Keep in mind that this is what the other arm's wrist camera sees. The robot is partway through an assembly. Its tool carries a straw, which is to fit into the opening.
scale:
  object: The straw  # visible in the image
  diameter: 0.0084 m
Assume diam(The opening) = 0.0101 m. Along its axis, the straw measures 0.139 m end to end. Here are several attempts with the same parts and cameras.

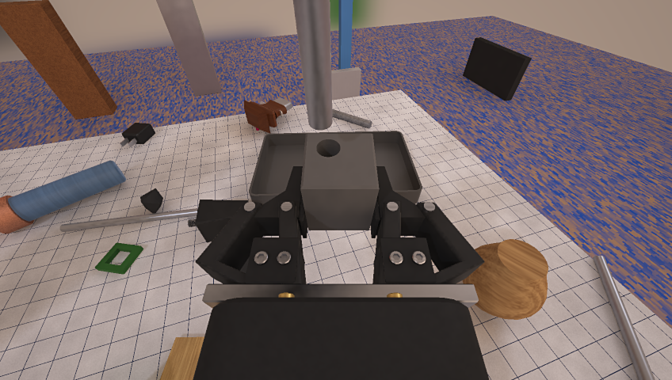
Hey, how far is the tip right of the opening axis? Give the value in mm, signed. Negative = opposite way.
-2.5
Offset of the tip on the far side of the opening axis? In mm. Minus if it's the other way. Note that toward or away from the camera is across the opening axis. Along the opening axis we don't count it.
-4.4
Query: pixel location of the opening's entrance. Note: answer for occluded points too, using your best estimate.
[328, 147]

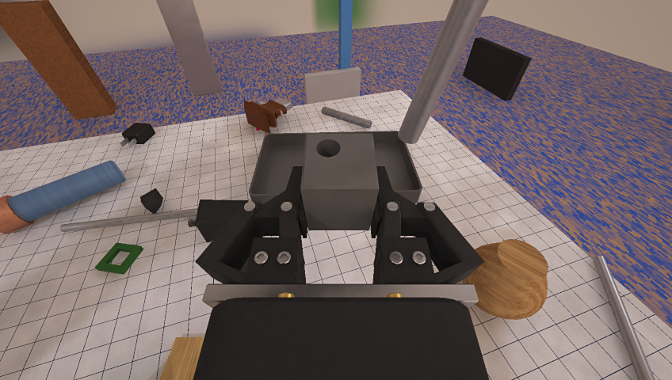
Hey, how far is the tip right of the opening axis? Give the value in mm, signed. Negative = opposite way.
31.3
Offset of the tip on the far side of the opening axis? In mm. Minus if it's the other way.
6.4
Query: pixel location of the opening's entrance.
[328, 147]

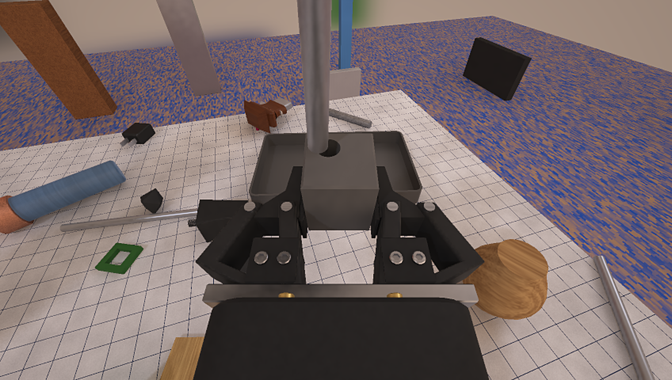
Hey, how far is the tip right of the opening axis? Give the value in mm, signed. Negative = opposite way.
-4.2
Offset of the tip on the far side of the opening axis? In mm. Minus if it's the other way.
1.2
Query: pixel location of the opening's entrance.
[328, 147]

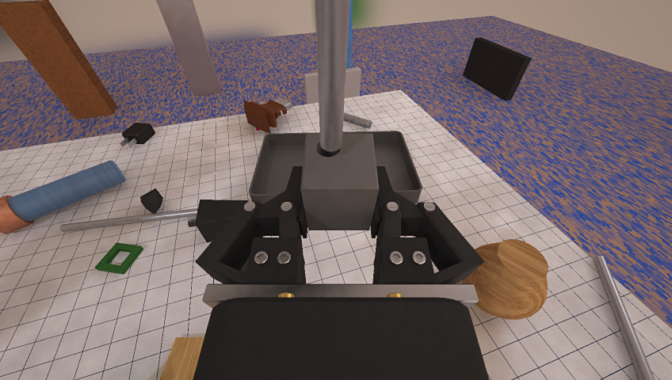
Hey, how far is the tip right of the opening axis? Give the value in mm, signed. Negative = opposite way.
1.2
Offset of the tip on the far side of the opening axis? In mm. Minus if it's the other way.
-4.1
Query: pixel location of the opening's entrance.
[328, 147]

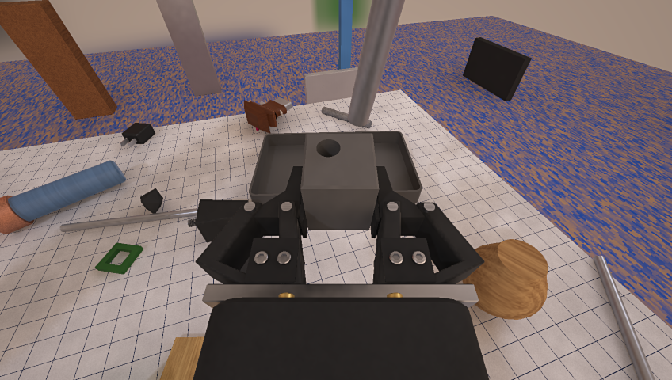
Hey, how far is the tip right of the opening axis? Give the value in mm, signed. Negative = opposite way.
11.6
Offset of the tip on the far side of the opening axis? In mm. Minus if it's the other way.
6.5
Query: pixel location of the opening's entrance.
[328, 147]
